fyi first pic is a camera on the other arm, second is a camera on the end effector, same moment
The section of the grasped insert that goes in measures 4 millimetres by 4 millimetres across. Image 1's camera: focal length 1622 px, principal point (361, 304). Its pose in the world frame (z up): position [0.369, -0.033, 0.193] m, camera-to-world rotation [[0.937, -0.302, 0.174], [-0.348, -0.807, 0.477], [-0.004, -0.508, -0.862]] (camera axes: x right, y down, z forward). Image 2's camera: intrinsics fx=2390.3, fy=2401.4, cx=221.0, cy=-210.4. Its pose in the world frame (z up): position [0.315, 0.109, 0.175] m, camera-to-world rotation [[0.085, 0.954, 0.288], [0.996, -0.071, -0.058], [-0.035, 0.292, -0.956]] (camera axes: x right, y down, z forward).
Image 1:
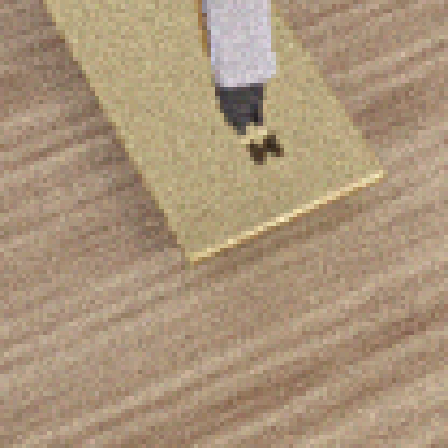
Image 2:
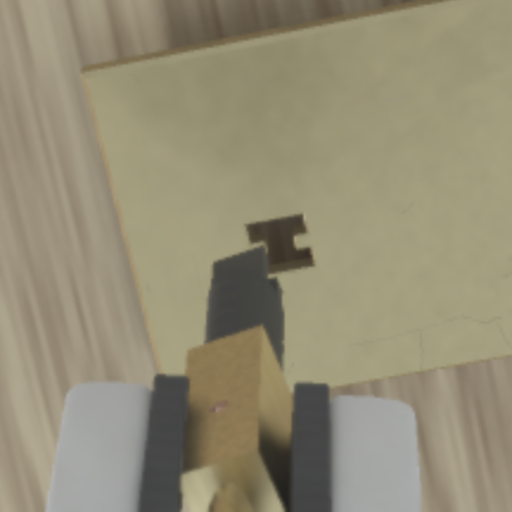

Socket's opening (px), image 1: (264, 147)
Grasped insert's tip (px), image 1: (243, 122)
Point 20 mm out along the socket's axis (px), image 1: (256, 57)
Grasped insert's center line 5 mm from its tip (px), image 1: (241, 99)
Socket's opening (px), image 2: (280, 246)
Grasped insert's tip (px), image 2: (247, 274)
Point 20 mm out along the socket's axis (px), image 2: (277, 381)
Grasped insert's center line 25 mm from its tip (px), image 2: (238, 464)
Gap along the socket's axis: 10 mm
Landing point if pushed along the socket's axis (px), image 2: (251, 212)
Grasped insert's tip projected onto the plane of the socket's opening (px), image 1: (248, 165)

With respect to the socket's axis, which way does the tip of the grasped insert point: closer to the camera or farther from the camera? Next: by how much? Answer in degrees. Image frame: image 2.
0°

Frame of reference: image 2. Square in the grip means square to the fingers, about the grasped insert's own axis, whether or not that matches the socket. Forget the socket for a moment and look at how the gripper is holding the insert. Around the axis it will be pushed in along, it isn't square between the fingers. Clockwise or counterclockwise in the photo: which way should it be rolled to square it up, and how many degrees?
clockwise, 24 degrees

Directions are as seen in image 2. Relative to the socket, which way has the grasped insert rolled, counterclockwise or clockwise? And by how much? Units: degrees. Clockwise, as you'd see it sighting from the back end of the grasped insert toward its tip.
Counterclockwise, 8°

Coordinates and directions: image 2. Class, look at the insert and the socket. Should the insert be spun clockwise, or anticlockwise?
clockwise

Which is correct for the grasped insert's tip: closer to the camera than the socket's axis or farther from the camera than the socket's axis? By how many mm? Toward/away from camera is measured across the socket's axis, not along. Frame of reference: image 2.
Closer, 3 mm

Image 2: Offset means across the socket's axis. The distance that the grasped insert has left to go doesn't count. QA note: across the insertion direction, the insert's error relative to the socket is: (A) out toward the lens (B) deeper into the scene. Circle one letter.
A
